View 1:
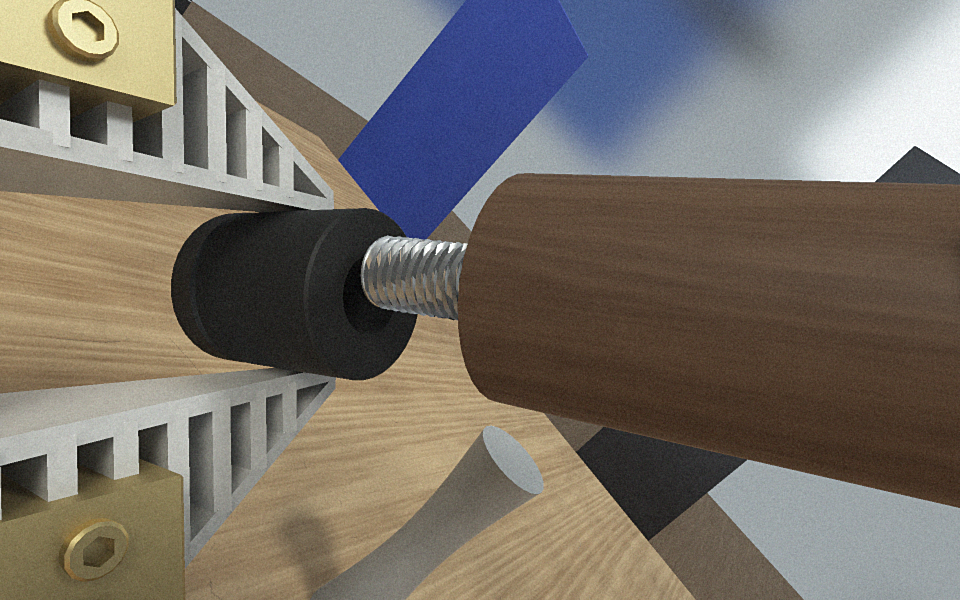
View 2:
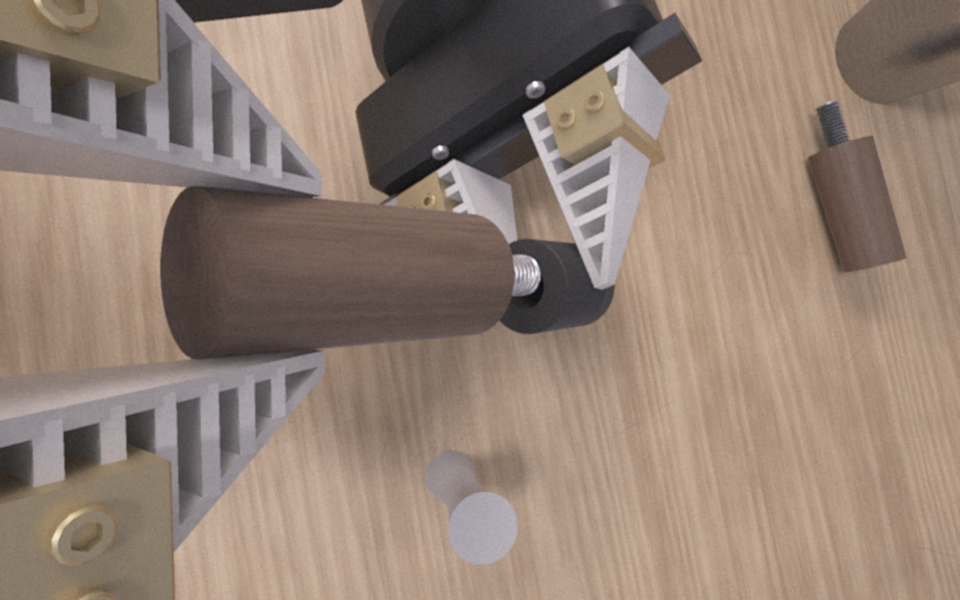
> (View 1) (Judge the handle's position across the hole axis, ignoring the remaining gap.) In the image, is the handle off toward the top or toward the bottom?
Top
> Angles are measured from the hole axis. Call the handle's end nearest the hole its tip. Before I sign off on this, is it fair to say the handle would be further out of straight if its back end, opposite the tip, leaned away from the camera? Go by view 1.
No
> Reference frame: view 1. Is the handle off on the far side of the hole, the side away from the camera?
No
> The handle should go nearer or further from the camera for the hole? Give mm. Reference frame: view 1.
Further, 1.9 mm.
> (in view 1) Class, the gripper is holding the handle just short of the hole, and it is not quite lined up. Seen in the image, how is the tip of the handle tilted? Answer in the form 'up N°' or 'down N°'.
up 4.0°
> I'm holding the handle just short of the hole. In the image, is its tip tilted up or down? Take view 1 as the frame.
Up
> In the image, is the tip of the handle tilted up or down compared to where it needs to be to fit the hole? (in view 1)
up
